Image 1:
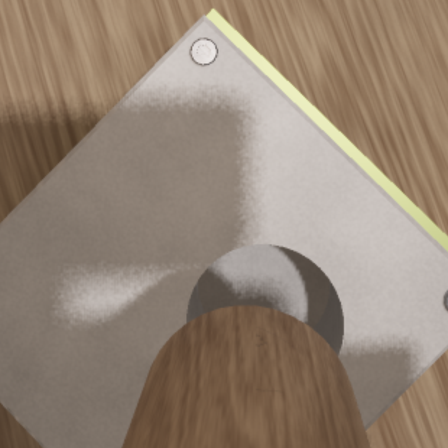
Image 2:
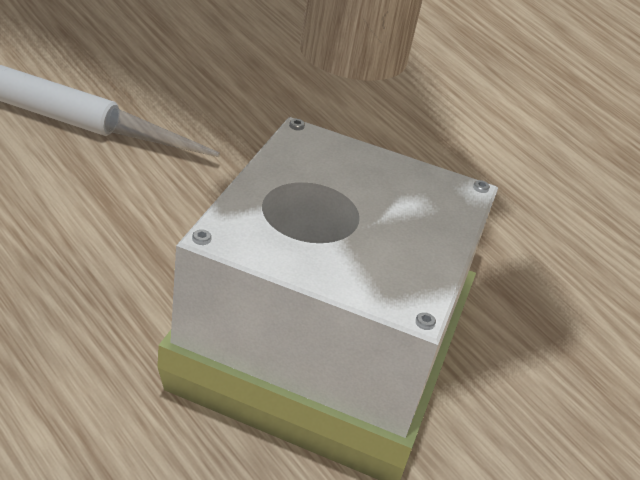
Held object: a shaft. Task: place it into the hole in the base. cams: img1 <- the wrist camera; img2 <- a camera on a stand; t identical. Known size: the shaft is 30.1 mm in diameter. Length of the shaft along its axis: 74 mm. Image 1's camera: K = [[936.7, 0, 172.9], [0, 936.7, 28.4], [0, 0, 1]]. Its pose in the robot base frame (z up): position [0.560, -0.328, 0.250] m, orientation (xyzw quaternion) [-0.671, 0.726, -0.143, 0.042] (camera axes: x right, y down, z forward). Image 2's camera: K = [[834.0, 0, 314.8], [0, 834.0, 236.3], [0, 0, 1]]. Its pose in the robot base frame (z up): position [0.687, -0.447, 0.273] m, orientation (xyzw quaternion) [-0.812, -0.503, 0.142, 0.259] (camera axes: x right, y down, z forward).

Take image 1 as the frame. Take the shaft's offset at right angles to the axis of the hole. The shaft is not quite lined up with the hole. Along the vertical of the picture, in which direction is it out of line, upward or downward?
Upward

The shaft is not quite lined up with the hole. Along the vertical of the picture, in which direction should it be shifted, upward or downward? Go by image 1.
Downward

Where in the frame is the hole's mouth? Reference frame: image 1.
[264, 323]

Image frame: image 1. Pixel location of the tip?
[247, 413]

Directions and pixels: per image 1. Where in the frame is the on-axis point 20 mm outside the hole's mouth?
[265, 353]

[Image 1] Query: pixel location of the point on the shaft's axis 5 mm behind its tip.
[247, 427]

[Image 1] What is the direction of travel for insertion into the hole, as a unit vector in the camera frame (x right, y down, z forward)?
[0.09, 0.05, 1.00]

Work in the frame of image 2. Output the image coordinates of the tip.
[353, 53]

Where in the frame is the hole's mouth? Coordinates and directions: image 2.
[311, 211]

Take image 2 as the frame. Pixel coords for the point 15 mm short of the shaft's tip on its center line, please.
[363, 2]

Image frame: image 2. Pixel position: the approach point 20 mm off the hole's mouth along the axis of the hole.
[320, 159]

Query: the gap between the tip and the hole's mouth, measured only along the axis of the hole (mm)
57.0 mm

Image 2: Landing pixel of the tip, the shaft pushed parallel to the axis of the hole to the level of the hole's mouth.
[322, 215]

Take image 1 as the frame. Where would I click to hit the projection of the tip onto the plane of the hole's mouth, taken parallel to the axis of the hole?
[250, 310]
